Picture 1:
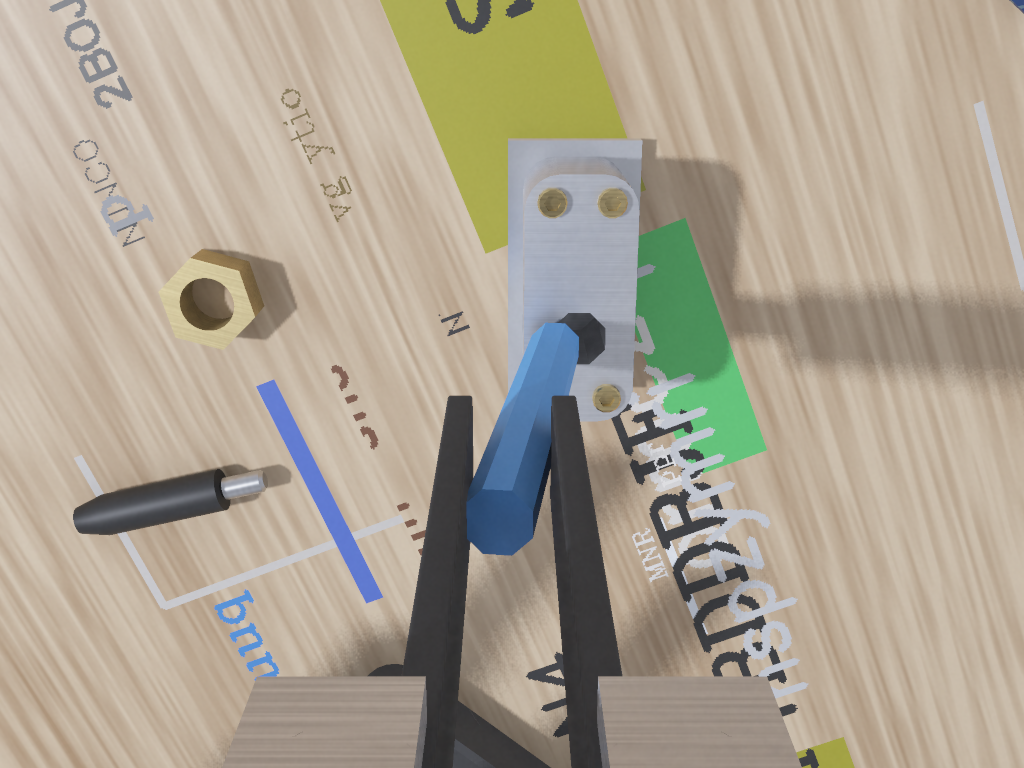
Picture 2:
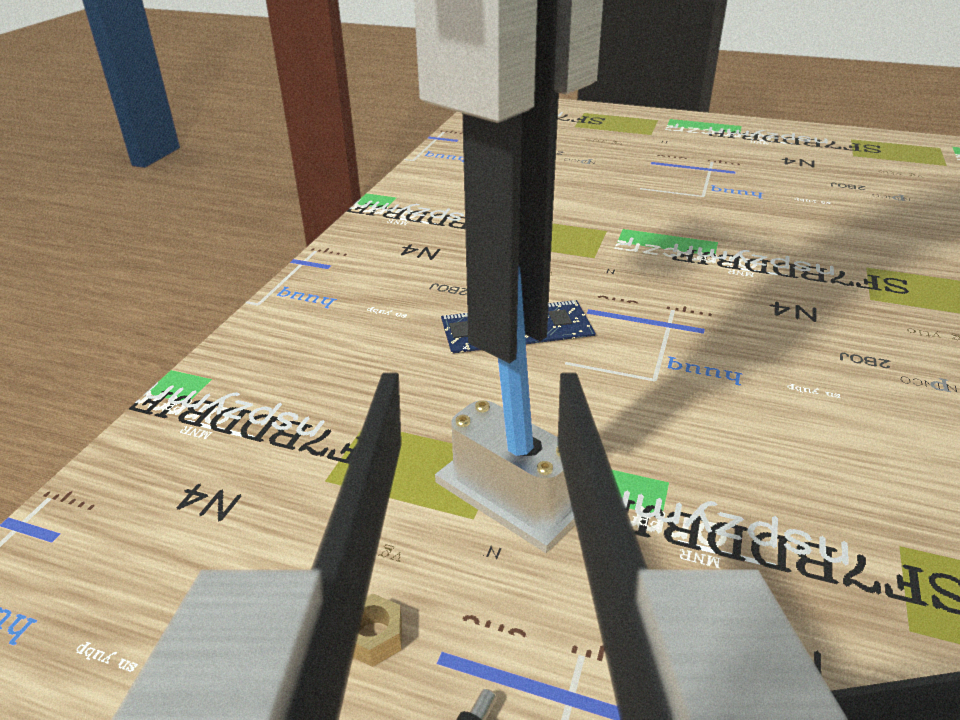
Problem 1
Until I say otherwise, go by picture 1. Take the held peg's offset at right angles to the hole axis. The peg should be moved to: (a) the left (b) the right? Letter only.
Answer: b

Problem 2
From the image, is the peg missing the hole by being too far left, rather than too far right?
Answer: Yes

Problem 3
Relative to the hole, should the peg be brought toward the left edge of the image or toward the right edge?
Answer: It should be brought toward the right edge.

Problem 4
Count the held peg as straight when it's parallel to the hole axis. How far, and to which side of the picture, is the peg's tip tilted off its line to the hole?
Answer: 8° to the right

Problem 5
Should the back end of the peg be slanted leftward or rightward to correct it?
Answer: It should be slanted rightward.
